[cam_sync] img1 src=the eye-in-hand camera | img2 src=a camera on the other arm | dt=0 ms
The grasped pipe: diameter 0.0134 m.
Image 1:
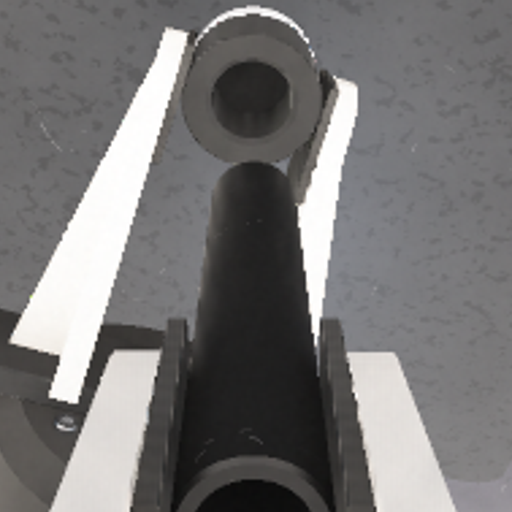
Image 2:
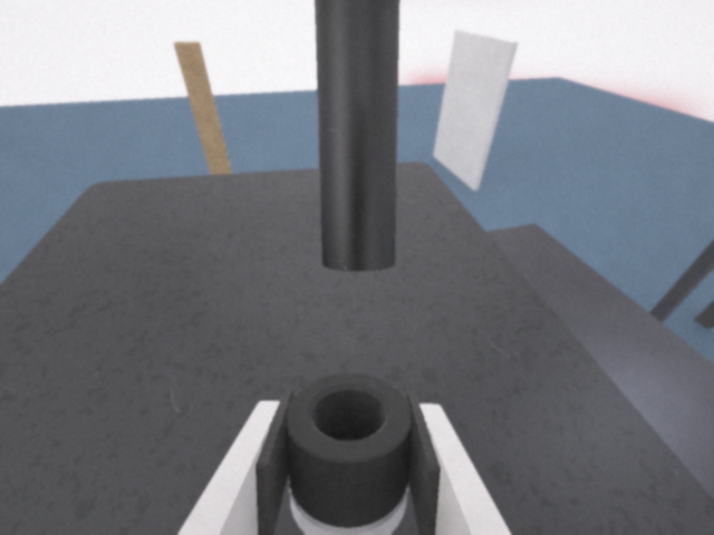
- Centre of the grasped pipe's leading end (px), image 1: (254, 201)
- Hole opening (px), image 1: (251, 102)
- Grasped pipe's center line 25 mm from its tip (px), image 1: (253, 280)
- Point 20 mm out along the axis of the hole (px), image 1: (251, 141)
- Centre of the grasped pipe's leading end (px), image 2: (358, 263)
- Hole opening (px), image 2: (349, 408)
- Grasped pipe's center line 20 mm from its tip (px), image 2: (357, 149)
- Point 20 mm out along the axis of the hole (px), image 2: (349, 328)
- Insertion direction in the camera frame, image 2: [-0.01, 0.96, 0.28]
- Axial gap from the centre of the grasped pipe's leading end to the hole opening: 35.1 mm
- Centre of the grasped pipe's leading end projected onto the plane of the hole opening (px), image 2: (356, 420)
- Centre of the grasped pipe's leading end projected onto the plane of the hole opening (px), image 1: (254, 121)
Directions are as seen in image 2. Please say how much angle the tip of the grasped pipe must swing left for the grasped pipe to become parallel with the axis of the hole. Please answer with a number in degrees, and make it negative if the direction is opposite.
+1
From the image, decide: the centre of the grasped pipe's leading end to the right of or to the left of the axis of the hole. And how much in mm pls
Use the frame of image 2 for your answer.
Right, 1.7 mm
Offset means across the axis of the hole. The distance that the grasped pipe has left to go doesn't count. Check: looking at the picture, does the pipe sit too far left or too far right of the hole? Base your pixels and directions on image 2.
Too far right
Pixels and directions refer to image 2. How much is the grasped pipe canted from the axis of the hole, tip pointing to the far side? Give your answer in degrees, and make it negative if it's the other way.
-3
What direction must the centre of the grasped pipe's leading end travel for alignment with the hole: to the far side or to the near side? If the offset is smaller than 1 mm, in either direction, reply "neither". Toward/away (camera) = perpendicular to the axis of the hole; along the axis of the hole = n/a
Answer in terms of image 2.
Far side
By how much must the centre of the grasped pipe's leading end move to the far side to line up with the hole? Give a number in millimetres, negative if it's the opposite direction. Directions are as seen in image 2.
+3.6
